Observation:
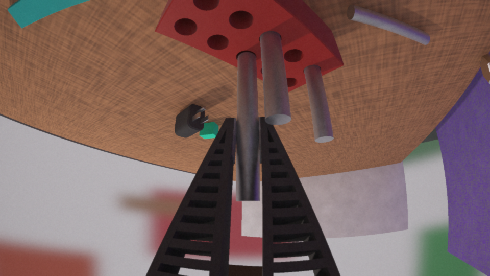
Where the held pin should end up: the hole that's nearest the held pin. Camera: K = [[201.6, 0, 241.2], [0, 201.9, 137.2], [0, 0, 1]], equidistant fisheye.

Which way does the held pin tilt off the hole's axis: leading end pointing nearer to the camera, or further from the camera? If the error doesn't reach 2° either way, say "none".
none

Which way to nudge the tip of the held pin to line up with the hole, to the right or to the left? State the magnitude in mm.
left, 0.5 mm

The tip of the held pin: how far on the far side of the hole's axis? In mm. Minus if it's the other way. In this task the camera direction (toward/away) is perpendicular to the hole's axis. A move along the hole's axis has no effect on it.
0.8

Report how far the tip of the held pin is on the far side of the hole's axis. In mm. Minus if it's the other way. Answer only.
0.8

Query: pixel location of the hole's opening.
(246, 57)

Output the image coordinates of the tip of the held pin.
(246, 58)

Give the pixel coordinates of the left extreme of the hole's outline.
(236, 57)

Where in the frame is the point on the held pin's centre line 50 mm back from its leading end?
(247, 129)

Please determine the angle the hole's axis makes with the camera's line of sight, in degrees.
48°

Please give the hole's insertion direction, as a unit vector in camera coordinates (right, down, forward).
[0.00, -0.94, 0.33]

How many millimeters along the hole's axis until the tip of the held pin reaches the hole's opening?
0.1 mm

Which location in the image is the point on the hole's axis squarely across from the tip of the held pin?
(246, 57)

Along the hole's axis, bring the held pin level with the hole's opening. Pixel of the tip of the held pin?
(246, 58)
